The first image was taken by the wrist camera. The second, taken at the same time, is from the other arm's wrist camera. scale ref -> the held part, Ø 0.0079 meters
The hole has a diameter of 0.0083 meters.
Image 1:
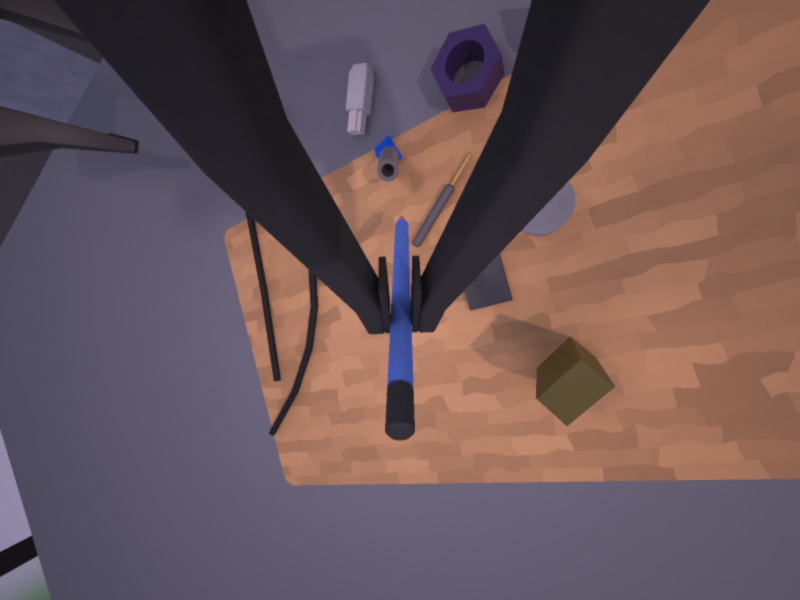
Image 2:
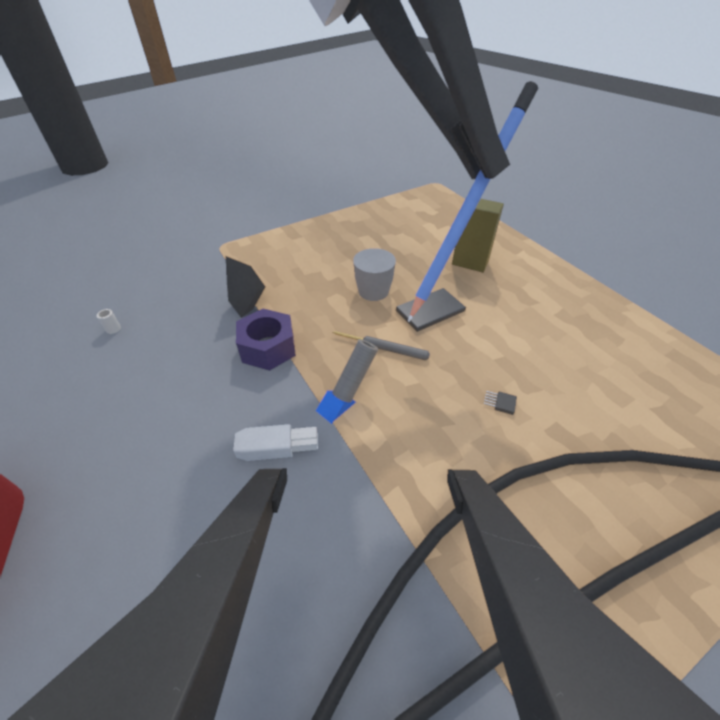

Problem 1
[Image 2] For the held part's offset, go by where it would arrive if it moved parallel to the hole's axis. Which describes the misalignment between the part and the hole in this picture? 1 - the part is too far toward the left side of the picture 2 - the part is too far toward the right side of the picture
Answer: 2
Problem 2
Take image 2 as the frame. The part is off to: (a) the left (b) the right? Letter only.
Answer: b
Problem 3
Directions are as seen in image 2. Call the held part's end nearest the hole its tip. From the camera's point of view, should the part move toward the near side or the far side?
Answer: Toward the near side.
